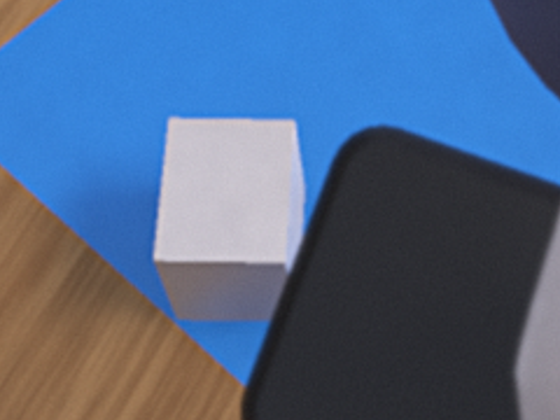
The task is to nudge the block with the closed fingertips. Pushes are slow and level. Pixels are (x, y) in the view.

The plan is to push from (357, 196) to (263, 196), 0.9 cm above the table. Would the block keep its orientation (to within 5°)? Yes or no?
No
